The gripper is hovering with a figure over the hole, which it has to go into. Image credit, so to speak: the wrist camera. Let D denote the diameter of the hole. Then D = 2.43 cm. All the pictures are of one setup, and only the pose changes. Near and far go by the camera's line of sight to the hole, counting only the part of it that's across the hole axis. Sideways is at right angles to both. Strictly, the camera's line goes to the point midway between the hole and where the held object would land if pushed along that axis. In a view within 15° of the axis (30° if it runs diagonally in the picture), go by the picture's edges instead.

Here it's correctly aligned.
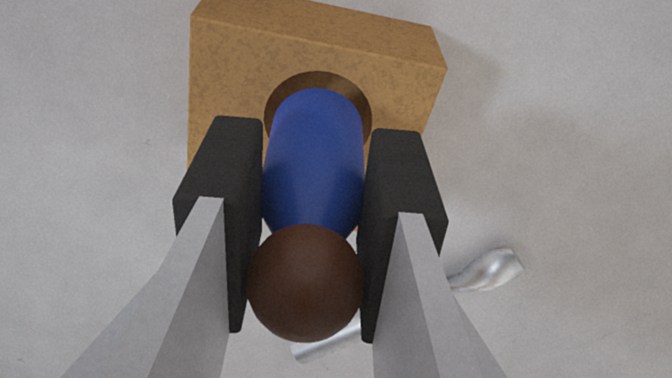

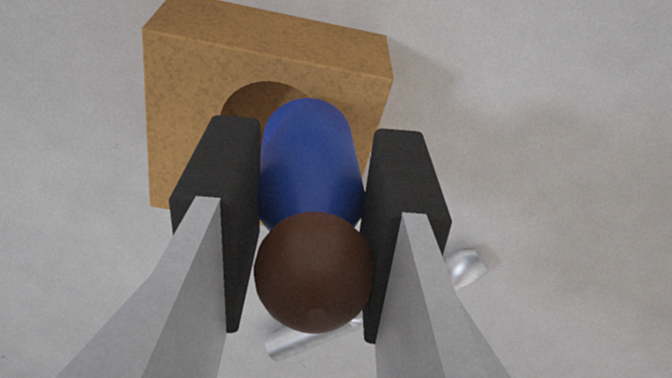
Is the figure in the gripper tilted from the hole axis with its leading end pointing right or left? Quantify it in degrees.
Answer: 3 degrees left
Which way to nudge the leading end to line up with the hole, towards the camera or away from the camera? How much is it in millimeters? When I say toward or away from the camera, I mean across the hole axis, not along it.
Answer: 2.0 mm away
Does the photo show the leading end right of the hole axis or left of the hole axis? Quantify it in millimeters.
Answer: 8.3 mm right
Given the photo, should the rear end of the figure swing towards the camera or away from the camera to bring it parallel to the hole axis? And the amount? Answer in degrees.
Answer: 8 degrees away
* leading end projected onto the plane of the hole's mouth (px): (308,129)
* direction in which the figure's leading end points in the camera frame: [-0.04, -0.56, 0.83]

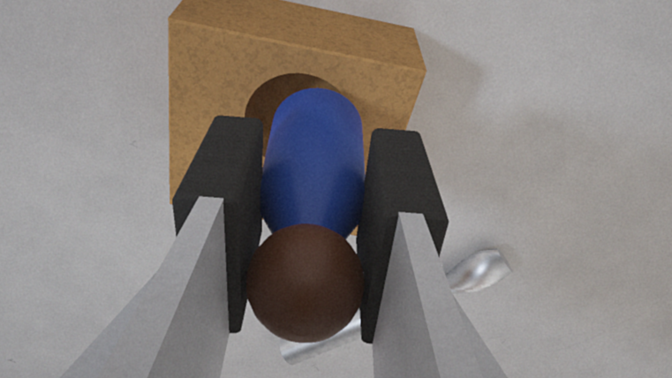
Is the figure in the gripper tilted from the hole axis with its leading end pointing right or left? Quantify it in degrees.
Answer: 0 degrees
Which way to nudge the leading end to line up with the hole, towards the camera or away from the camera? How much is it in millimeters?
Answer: 0.8 mm away
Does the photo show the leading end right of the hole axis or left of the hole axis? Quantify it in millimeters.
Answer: 4.2 mm right
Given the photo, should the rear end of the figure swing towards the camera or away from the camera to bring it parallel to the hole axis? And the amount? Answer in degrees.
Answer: 0 degrees
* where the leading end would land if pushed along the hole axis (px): (317,123)
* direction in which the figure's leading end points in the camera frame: [0.04, -0.65, 0.76]

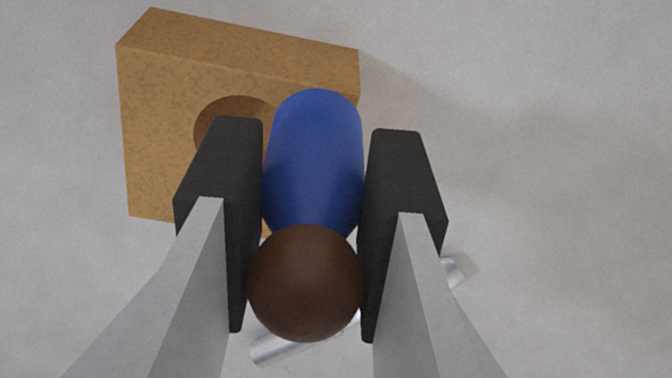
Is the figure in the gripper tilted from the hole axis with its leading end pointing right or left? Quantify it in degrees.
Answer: 0 degrees
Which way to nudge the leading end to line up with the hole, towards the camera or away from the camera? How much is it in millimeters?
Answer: 10.2 mm away
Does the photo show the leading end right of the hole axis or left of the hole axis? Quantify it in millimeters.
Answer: 15.6 mm right
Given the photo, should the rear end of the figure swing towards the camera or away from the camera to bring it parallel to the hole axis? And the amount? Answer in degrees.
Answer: 0 degrees
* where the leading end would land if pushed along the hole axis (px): (318,118)
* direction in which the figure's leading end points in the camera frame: [0.04, -0.65, 0.76]

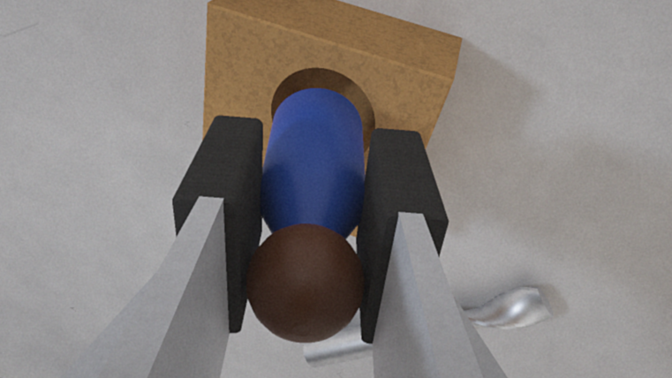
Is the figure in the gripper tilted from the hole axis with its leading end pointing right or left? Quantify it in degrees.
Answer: 13 degrees left
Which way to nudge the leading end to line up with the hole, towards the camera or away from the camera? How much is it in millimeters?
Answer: 0.3 mm towards
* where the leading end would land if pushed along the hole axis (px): (321,121)
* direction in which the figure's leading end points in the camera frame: [0.04, -0.65, 0.76]

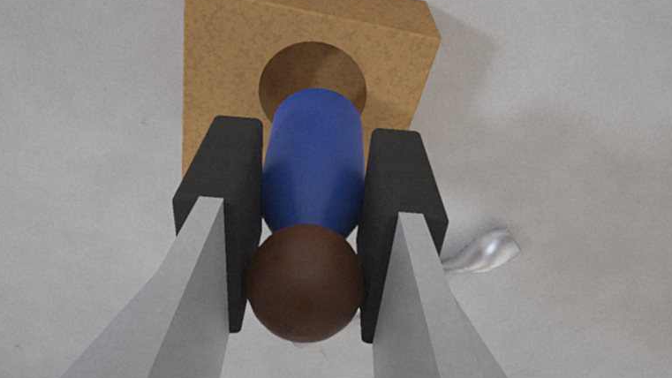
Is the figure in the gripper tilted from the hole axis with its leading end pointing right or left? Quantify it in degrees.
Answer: 0 degrees
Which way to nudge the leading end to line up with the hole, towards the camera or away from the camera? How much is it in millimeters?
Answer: 4.4 mm towards
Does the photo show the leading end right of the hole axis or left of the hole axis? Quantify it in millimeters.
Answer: 1.7 mm right
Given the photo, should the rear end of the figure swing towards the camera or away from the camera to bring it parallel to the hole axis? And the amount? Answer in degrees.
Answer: 0 degrees
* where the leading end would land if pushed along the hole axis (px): (318,113)
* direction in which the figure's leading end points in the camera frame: [0.04, -0.65, 0.76]

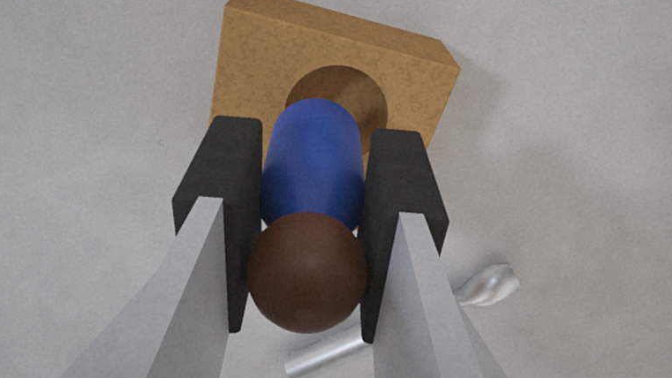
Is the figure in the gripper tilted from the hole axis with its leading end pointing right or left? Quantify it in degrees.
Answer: 0 degrees
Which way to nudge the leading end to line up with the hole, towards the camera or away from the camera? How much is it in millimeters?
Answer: 2.0 mm towards
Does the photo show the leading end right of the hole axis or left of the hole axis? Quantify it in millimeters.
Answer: 4.4 mm left
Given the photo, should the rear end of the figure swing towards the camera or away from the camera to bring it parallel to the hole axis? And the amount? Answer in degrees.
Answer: 0 degrees
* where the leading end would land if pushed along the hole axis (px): (316,124)
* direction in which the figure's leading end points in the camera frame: [0.03, -0.56, 0.83]

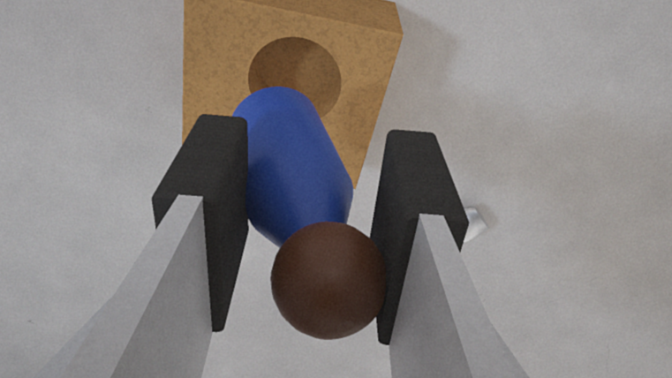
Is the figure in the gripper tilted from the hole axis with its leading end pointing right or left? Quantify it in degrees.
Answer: 17 degrees left
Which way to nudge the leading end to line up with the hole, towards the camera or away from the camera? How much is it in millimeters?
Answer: 1.2 mm away
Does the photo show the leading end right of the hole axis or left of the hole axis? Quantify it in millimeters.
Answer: 2.8 mm left
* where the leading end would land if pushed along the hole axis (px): (284,76)
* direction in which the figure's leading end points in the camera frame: [-0.25, -0.64, 0.72]
